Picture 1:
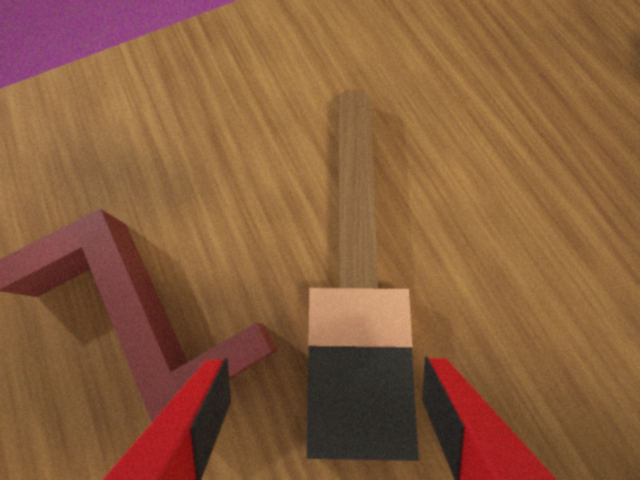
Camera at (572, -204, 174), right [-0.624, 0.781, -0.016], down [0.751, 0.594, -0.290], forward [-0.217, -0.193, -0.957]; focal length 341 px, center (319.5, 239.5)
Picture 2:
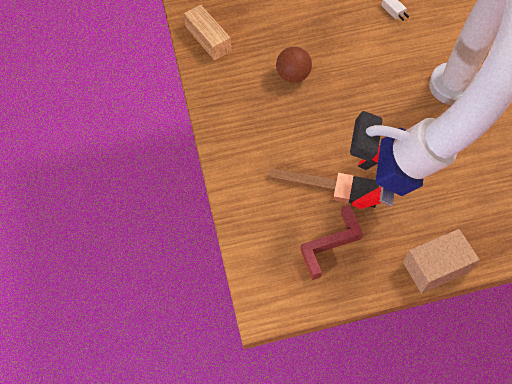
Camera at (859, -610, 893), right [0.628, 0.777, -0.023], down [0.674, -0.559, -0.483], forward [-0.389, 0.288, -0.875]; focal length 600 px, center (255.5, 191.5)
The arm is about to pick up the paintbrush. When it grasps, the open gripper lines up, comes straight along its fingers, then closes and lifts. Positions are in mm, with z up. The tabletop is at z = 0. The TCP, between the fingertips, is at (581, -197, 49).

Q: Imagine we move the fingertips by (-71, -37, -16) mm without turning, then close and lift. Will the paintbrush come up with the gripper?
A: No

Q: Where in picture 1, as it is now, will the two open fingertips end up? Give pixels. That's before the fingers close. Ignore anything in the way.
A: (287, 190) and (433, 187)

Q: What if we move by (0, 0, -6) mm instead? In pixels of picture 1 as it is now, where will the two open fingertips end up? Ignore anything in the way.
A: (234, 378) and (418, 377)

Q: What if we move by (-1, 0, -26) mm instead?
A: (248, 371) and (407, 370)

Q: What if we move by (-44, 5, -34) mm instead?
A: (322, 299) and (465, 298)
